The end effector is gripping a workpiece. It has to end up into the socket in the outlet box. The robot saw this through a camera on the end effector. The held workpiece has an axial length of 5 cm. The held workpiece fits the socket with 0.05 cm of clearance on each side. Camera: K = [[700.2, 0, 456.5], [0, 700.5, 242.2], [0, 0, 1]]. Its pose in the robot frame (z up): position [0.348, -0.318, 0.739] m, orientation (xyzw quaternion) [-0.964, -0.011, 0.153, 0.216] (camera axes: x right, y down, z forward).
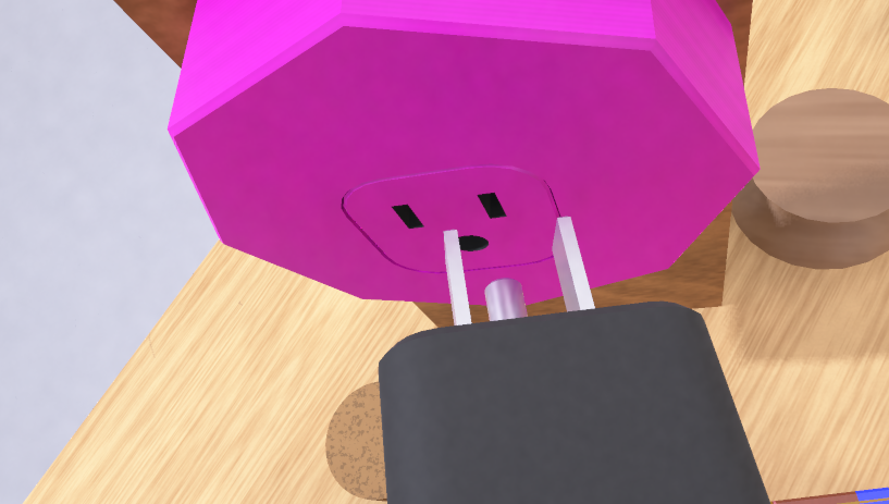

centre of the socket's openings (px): (459, 227)
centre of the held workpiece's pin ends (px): (504, 260)
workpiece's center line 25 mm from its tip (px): (544, 468)
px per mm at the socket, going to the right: 6.6
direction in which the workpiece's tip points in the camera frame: [-0.13, -0.82, 0.55]
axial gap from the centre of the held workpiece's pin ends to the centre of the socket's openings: 13.1 mm
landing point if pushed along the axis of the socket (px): (502, 168)
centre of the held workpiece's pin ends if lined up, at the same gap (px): (458, 309)
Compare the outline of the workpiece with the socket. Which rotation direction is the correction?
Counterclockwise
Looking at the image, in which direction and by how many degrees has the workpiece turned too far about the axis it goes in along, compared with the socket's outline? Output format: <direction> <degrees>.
clockwise 16
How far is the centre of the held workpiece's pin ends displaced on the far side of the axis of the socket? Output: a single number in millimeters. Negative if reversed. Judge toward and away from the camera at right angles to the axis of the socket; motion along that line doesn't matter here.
-16.8
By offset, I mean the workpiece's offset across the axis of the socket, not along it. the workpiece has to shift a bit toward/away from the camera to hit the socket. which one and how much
away, 16.8 mm
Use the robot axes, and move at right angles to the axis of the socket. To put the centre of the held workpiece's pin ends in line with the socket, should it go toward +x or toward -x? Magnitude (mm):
-x, 10.1 mm
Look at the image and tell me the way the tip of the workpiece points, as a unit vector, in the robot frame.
[-0.25, 0.96, -0.09]
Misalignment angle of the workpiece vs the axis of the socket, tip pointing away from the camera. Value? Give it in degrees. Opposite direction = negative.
8
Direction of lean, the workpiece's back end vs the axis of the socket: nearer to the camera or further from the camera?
nearer
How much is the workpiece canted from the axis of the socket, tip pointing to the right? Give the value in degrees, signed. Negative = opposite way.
-8
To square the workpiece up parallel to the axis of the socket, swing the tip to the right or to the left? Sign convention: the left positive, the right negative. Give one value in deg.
-8
